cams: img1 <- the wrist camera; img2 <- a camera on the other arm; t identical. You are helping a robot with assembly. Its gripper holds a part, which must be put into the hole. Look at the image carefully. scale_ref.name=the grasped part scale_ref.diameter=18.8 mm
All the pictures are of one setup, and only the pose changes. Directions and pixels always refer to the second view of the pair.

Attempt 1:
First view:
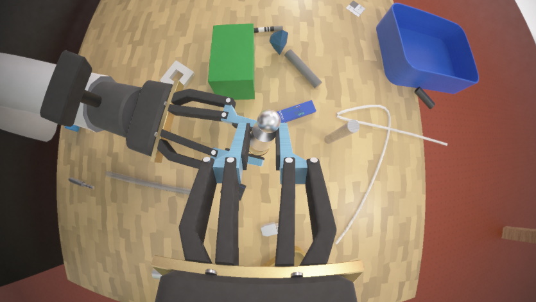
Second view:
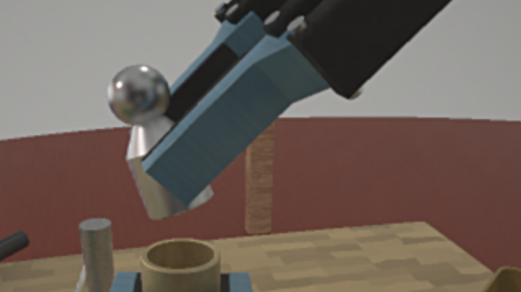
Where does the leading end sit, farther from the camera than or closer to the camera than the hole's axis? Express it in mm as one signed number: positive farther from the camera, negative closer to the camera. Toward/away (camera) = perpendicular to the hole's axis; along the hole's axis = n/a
2.0
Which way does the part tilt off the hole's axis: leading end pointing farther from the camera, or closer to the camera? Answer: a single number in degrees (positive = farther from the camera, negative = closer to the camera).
-9
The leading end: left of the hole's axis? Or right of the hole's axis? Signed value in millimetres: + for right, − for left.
0.6
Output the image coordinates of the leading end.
(181, 206)
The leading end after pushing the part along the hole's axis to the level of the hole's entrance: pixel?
(182, 251)

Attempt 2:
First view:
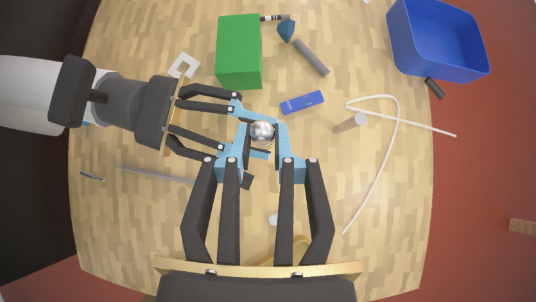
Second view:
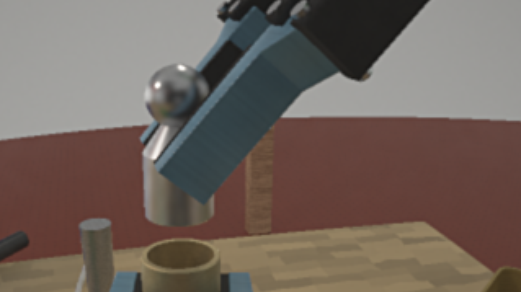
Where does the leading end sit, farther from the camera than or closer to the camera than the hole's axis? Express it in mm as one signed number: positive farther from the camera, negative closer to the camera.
0.0
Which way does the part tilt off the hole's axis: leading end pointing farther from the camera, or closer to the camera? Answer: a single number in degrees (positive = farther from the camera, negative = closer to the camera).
0
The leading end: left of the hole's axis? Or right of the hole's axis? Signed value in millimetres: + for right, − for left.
0.0
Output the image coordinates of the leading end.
(179, 214)
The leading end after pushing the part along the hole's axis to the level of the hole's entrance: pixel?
(180, 254)

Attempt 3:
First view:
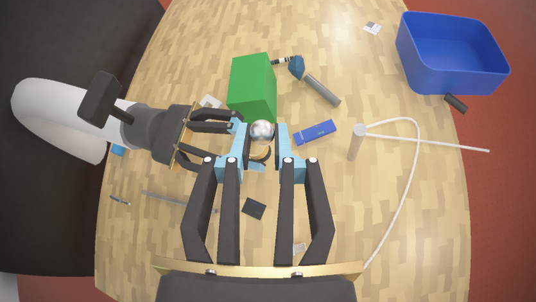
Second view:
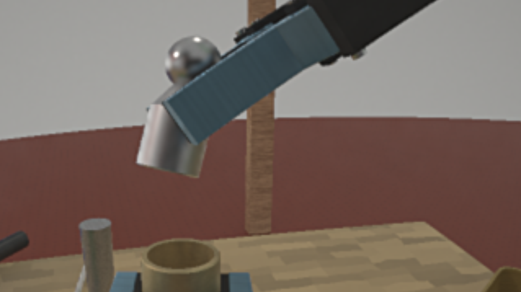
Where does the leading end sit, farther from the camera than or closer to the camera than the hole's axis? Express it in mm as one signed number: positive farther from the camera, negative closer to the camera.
14.5
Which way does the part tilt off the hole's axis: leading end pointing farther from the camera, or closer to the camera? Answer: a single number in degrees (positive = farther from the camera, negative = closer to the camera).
-16
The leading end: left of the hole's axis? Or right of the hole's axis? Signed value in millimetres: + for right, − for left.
-3.2
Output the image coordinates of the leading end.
(167, 171)
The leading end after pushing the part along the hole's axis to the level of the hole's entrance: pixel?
(169, 234)
